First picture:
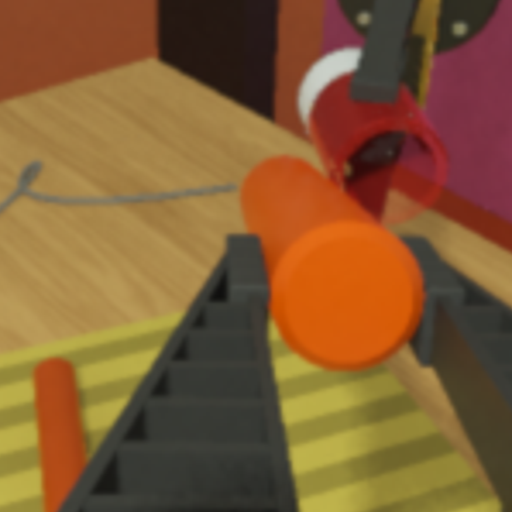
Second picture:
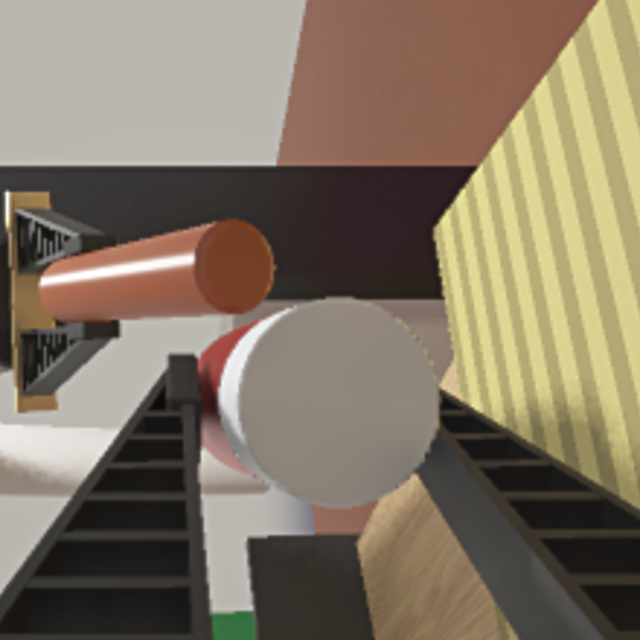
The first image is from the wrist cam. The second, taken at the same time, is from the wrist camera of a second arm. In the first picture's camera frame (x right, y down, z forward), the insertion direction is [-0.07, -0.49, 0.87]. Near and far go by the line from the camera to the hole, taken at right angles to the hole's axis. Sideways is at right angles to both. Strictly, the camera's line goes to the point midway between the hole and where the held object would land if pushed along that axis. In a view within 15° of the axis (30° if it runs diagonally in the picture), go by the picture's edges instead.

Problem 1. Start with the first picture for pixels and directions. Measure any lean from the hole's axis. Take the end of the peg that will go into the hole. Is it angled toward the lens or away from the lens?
Away from the lens
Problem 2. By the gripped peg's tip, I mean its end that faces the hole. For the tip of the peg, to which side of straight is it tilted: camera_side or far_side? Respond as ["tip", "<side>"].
["tip", "far_side"]
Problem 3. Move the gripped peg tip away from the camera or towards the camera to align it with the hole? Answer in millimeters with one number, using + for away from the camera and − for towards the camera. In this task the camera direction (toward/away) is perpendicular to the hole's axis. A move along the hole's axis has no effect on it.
13.3
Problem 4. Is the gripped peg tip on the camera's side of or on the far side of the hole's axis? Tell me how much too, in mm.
Camera's side, 13.3 mm
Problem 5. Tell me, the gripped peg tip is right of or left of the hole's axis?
Left
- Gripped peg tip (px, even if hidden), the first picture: (283, 198)
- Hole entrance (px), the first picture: (389, 174)
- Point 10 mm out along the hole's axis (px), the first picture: (398, 190)
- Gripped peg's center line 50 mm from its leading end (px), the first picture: (303, 229)
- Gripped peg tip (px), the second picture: (239, 266)
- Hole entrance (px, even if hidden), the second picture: (260, 399)
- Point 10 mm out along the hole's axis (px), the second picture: (250, 398)
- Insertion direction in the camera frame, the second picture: [0.13, -0.05, -0.99]
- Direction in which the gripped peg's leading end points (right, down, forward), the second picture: [0.46, 0.01, -0.89]
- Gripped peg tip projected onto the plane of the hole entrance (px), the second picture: (252, 257)
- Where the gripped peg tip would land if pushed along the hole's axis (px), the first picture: (275, 174)
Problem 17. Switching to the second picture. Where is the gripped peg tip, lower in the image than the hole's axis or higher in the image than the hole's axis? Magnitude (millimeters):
Higher, 31.1 mm
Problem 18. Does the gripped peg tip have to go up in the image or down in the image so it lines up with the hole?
Down
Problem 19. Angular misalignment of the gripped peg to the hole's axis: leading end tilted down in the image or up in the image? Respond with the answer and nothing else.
Down
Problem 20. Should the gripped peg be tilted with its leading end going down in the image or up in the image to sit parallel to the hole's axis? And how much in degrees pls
Up, 3°
